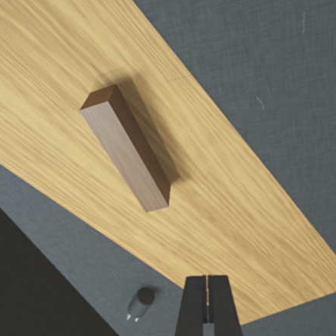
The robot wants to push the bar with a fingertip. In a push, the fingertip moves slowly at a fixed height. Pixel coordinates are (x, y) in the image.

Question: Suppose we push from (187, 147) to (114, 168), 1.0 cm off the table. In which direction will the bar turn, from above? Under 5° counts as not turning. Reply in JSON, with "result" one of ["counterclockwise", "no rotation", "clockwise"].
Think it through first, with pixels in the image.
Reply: In the image, it goes mostly left.
The center of mass is at (132, 153). Projected to the push's height, it's at (133, 149).
The push's line passes below the center of mass.
Pushing left, below the center of mass, turns it clockwise.
Answer: {"result": "clockwise"}
